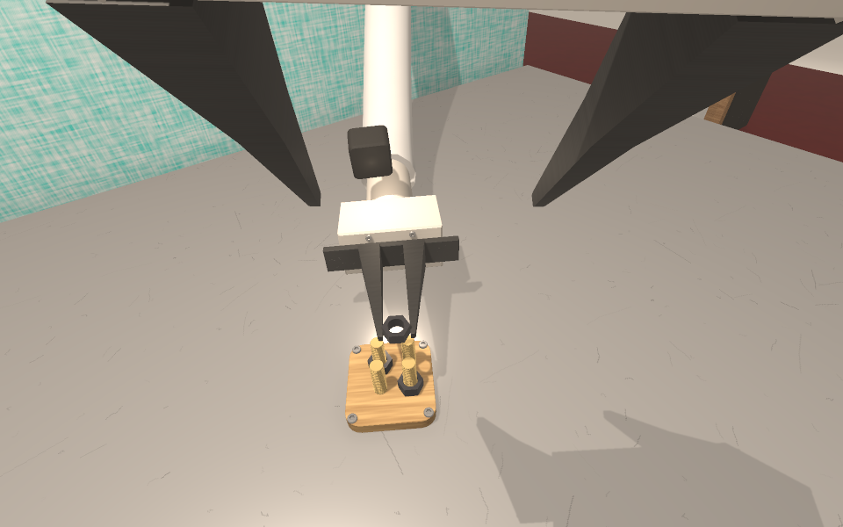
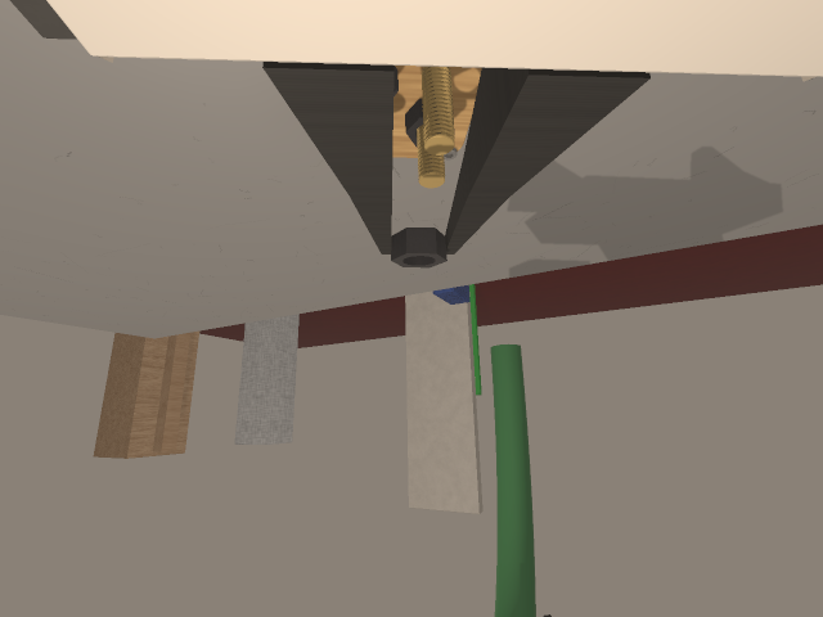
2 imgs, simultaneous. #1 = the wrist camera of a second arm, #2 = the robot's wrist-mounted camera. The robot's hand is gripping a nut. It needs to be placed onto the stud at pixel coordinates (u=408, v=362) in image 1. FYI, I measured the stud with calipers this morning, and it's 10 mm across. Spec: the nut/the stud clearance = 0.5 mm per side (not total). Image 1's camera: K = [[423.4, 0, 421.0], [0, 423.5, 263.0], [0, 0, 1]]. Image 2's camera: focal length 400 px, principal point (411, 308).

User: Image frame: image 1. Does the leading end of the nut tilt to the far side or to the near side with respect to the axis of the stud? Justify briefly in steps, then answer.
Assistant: Leading end at (396, 333)
10 mm back along its center line: (395, 324)
If it were straight, that would be at (395, 323)
The difference has a component of 1.1 px to the near side
At about 1.2 px/mm, that's 1.1 / 1.2 = 0.9 mm
Its tail end leans asin(0.9 / 10) = 5° that way, so its leading end points to the far side
So: Far side
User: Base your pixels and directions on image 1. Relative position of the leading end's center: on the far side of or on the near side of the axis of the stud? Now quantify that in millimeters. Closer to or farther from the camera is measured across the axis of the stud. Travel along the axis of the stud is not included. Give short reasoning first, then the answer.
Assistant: Image 1: leading end at (396, 333), stud at (408, 362)
Image 2: leading end at (418, 236), stud at (431, 181)
Let g be the gap along the axis, d the offset away from image 1's camera, and s the offset to the right in image 1
s ≈ -5.6 mm
In image 1 it looks 19.4 mm out along the axis: 0.58 g + 0.81 d + 0.01 s = 19.4
In image 2 it looks 17.0 mm out along the axis: 0.84 g - 0.54 d + 0.05 s = 17.0
Solving: g = 24.7 mm, d = 6.4 mm
So: Far side, 6.4 mm
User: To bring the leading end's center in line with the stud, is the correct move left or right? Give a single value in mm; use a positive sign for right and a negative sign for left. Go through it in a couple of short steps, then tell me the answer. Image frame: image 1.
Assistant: Leading end at (396, 333), stud at (408, 362)
Gap along the axis ≈ 24.5 mm
Pushed straight on, it lands at (399, 356)
Its miss has a component of 8.2 px left
Scale that way ≈ 1.46 px/mm
Offset = 8.2 / 1.46 = 5.6 mm
So: 5.6
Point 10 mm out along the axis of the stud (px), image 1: (407, 353)
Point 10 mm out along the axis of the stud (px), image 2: (432, 206)
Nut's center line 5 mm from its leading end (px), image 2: (418, 250)
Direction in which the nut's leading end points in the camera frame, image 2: [-0.02, -0.99, 0.17]
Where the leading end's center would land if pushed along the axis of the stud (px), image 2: (416, 171)
